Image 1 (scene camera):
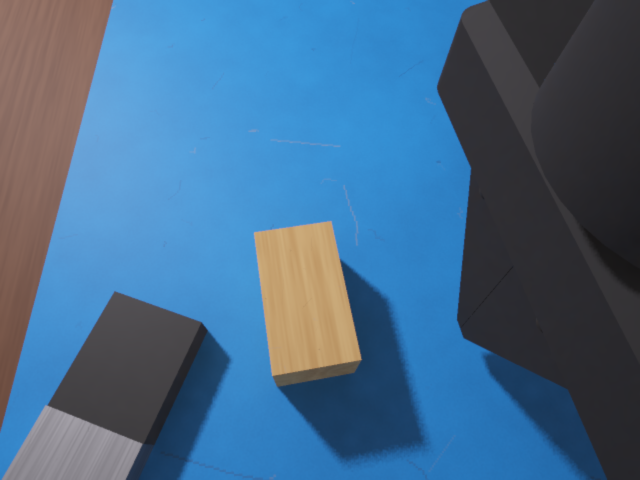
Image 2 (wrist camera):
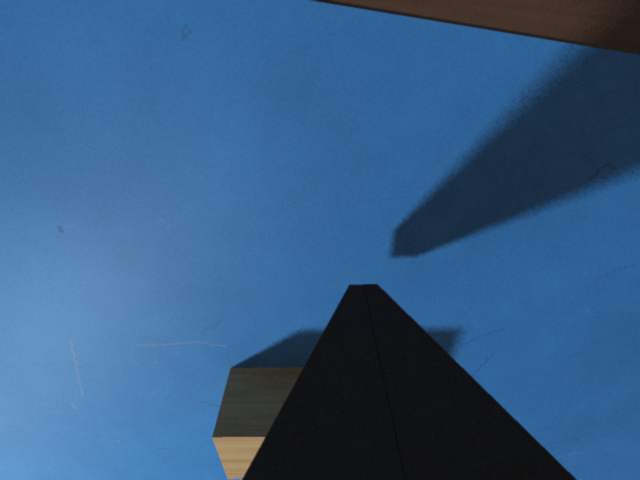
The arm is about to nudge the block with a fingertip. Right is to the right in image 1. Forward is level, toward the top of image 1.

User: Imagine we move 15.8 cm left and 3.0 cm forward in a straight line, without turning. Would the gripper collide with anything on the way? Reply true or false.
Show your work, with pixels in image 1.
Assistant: Path of the gripper's tip: [470, 327] to [83, 252]
Height above the table: 1.0 cm to 1.0 cm
After 4.5 cm, a finger hits the block at [340, 271].
Answer: true
